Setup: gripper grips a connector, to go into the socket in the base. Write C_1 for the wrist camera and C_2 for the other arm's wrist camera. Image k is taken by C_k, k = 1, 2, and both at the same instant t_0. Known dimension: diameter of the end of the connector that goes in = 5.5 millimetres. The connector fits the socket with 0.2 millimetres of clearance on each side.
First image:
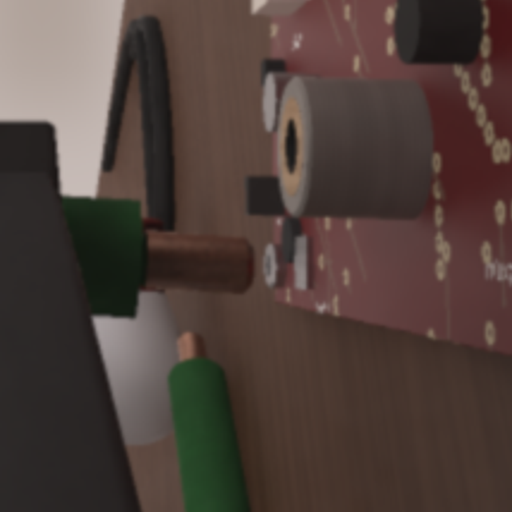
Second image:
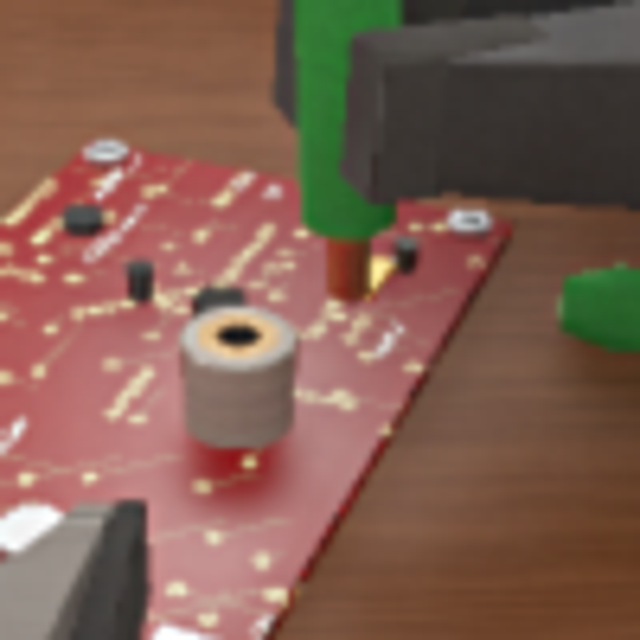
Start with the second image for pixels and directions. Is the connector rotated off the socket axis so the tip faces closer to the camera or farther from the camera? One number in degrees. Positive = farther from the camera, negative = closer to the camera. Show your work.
If it were straight, the connector would be seen about 60° from end-on
It's seen about 58° from end-on
Its tail end leans 60 - 58 = 2° closer to the camera, so its tip points farther from the camera
So: 2
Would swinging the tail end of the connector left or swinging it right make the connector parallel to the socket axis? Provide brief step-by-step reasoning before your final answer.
Tip at x=349, y=295
30 mm back along its center line: x=347, y=65
If it were straight, that would be at x=359, y=62
The difference has a component of 11.9 px left
At about 9.0 px/mm, that's 11.9 / 9.0 = 1.3 mm
Its tail end leans asin(1.3 / 30) = 2° that way, so its tip points right
So: Right
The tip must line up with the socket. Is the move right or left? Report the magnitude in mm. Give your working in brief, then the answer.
Tip at x=349, y=295, socket at x=238, y=335
Gap along the axis ≈ 5.3 mm
Pushed straight in, it lands at x=347, y=332
Its miss has a component of 108.9 px right
Scale that way ≈ 8.13 px/mm
Offset = 108.9 / 8.13 = 13.4 mm
So: Left, 13.4 mm
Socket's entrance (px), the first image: x=291, y=146
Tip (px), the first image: x=251, y=265
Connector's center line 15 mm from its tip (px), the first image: x=96, y=256
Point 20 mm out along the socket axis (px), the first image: x=96, y=141
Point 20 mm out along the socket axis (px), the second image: x=238, y=188
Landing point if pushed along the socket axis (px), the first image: x=307, y=267
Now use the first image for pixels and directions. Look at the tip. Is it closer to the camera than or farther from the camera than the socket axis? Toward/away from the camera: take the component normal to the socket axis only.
Closer
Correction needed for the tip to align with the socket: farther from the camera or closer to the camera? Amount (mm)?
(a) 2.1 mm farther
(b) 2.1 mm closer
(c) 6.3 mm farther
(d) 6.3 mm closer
c
